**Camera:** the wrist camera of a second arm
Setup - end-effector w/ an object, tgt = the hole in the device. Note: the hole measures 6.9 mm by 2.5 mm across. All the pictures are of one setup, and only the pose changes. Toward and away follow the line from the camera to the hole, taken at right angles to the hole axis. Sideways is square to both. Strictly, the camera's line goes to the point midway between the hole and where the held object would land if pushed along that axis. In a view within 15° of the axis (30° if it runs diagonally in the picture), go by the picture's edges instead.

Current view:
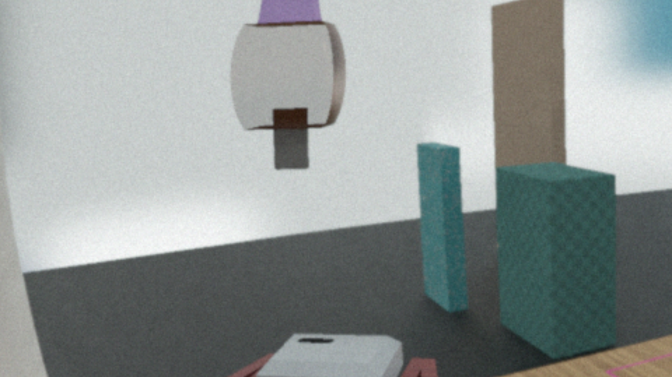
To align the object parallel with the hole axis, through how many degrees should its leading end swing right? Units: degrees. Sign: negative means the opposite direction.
+2
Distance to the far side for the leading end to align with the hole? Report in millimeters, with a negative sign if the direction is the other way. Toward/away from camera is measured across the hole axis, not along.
+0.6
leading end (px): (291, 169)
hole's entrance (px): (315, 340)
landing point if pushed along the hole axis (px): (308, 342)

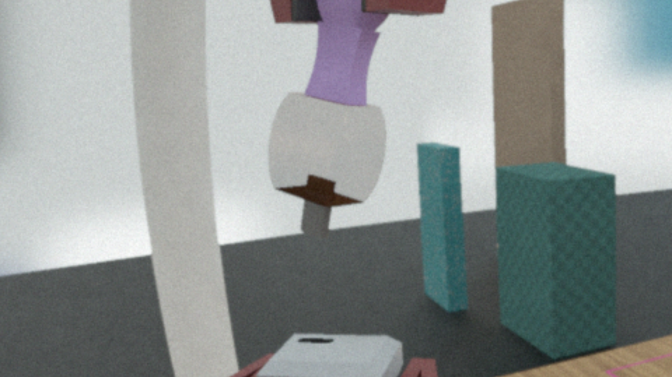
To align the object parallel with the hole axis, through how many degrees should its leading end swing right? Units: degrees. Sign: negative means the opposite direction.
+12
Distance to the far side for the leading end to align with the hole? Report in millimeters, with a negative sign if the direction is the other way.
-4.3
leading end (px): (313, 234)
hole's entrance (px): (315, 340)
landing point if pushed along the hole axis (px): (323, 331)

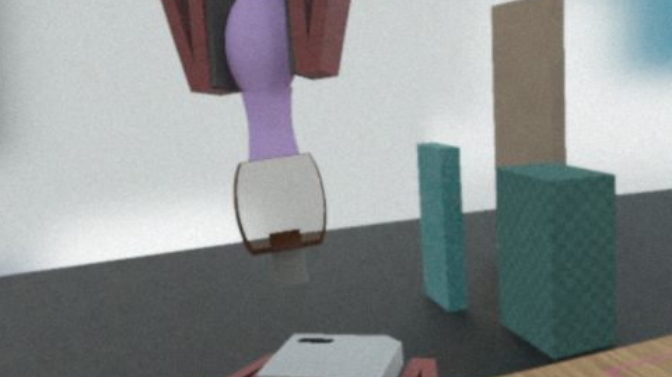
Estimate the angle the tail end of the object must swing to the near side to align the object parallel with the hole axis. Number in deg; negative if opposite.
+6
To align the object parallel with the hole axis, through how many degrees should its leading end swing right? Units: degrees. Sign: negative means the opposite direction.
-4
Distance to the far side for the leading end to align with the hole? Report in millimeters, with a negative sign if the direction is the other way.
-11.9
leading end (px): (292, 283)
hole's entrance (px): (315, 340)
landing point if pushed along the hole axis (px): (297, 320)

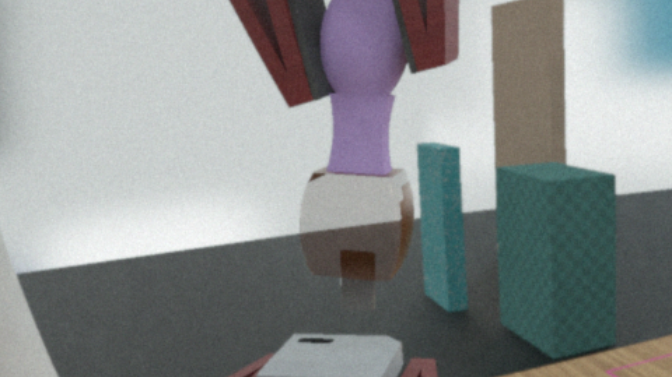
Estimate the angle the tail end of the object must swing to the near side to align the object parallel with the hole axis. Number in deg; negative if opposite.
-2
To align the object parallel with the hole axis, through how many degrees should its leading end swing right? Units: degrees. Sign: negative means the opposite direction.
+5
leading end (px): (357, 308)
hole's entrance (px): (315, 340)
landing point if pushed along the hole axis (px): (360, 341)
